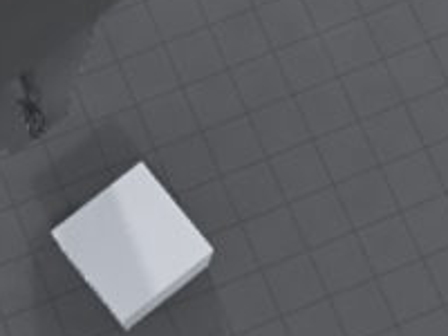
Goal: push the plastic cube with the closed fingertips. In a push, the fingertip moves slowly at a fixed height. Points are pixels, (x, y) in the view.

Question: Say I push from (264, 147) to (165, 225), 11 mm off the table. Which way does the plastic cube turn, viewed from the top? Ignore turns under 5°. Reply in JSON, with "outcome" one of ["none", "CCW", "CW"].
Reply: {"outcome": "none"}
